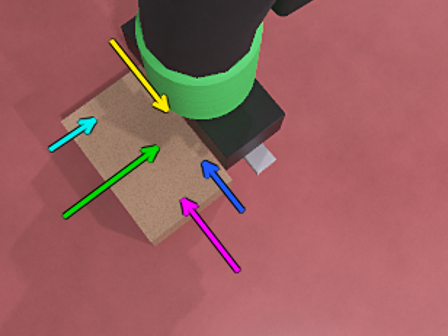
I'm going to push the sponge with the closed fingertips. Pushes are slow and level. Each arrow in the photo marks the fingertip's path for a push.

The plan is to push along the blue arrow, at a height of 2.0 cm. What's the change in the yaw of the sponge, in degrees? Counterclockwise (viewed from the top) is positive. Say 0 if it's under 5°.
13
